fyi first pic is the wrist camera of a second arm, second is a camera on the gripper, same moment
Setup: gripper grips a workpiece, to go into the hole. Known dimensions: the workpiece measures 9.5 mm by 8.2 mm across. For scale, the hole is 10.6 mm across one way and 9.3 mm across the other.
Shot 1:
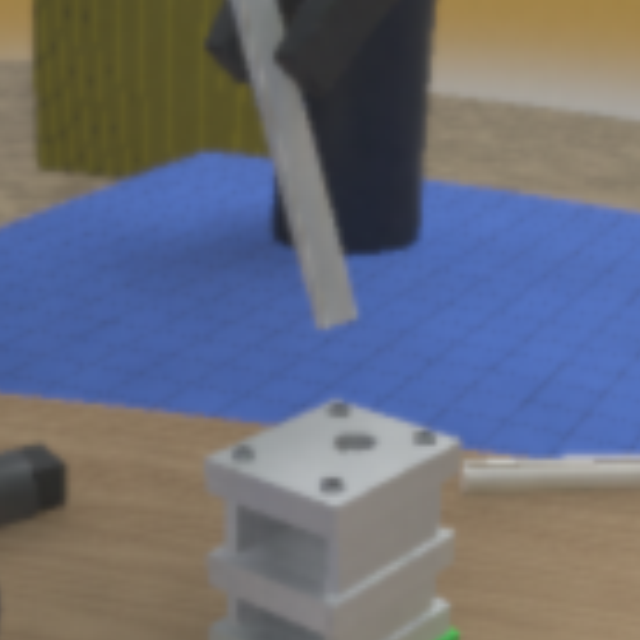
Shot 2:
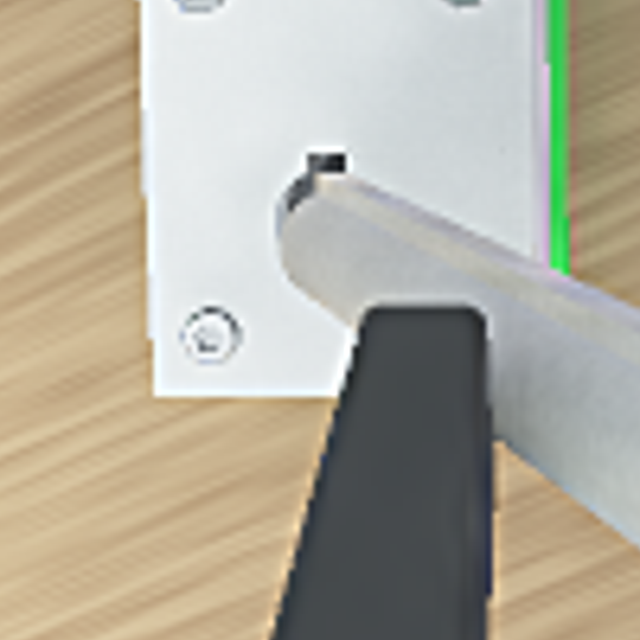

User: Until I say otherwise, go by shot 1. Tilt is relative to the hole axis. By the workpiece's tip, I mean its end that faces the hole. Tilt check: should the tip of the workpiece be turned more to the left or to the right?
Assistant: left
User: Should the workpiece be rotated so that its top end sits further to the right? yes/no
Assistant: yes
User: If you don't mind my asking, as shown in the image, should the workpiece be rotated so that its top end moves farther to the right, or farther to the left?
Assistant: Its top end should move 16° farther to the right.
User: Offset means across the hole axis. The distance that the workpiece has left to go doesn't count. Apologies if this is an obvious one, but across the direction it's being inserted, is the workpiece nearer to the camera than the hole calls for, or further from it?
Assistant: further
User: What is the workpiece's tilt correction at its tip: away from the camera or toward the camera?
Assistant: The tip needs 14° away from the camera.
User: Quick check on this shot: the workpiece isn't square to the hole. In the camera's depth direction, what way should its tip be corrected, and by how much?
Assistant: Away from the camera, 14°
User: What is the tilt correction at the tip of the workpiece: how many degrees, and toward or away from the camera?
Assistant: 14° away from the camera
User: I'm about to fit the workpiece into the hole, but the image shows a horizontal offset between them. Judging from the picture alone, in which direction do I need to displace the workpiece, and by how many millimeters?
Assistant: Right, 4.1 mm.
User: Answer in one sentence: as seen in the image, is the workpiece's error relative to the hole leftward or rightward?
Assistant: Its error is leftward.
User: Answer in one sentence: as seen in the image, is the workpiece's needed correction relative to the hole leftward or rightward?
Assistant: Its needed correction is rightward.
